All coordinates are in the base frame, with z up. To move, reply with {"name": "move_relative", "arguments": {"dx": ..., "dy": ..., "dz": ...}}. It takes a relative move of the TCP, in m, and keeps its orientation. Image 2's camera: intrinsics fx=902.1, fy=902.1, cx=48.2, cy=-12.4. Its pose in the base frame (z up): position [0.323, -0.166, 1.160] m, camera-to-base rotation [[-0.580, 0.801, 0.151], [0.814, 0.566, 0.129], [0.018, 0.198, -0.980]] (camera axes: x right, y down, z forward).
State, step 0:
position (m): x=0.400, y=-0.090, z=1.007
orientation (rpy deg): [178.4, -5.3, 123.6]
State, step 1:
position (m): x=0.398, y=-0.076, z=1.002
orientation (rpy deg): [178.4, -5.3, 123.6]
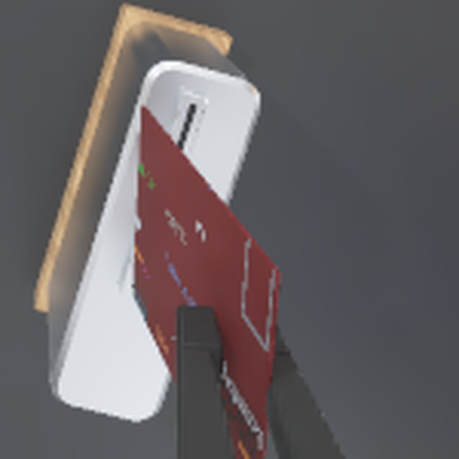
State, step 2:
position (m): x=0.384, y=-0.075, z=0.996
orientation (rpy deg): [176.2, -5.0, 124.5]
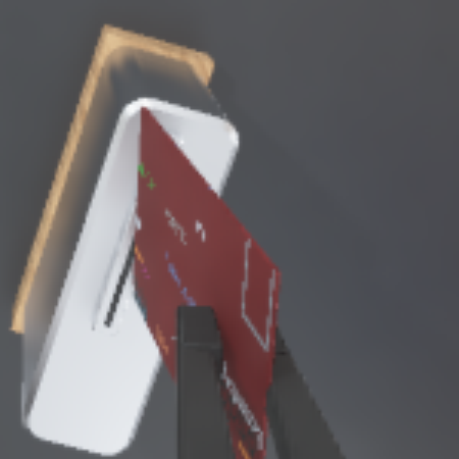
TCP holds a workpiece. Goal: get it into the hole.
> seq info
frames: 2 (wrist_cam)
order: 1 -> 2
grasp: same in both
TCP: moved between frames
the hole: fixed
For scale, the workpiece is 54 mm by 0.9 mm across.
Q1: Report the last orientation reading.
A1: [176.2, -5.0, 124.5]

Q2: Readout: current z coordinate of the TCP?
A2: 0.996 m

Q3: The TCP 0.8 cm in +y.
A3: {"name": "move_relative", "arguments": {"dx": 0.000, "dy": 0.008, "dz": 0.000}}

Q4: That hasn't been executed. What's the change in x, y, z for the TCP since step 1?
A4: x=-0.014, y=0.001, z=-0.006
